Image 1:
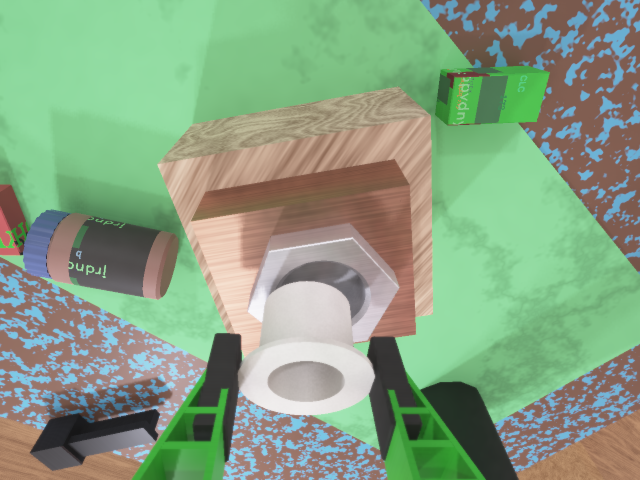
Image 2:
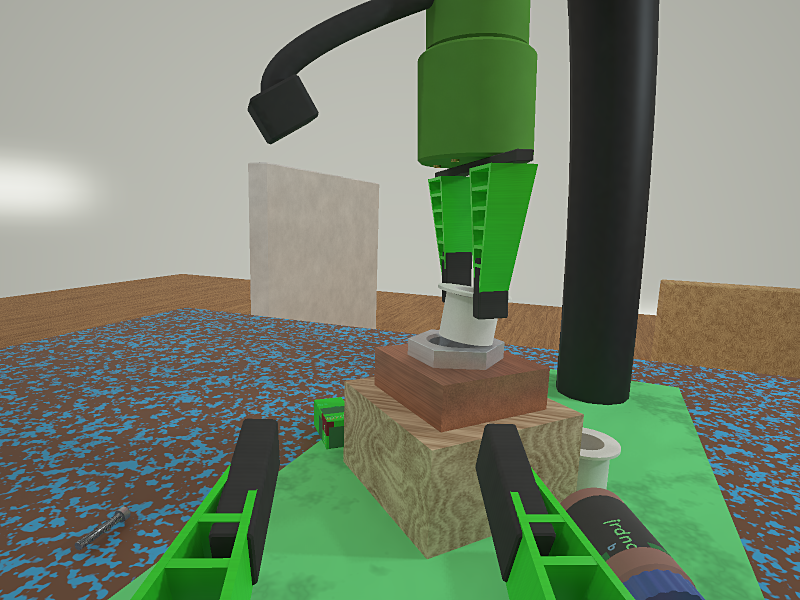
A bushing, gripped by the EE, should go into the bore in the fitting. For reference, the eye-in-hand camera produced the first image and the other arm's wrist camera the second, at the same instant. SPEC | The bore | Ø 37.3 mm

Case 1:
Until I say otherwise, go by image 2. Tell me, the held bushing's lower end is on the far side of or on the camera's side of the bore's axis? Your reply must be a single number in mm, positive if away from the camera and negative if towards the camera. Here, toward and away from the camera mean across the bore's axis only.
-4

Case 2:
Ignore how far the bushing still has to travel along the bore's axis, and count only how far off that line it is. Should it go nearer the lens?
No

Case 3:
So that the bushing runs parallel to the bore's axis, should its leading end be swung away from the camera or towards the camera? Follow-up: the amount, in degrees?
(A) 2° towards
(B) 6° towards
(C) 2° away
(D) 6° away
C

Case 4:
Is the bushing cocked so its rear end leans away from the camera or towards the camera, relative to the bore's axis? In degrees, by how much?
2° away
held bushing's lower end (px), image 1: (307,311)
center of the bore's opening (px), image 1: (322,300)
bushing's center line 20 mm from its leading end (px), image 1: (306,352)
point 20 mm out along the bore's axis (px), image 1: (325,335)
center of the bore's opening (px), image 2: (456,339)
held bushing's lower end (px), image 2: (465,338)
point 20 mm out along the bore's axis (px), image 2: (457,311)
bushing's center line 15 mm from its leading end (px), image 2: (469,316)
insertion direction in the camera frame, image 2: [-0.03, 0.98, 0.17]
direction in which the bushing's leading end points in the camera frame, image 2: [-0.17, 0.97, 0.15]
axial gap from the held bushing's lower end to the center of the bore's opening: 3 mm
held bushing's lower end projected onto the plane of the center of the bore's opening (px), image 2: (465,342)
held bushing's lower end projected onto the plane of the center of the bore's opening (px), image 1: (307,306)

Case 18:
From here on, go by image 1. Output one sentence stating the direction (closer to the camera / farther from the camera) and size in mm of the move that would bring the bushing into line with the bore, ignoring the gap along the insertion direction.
Move it 3 mm closer to the camera.

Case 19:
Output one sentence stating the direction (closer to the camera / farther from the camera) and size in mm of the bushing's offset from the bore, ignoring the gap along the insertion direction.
The bushing is 3 mm farther from the camera.
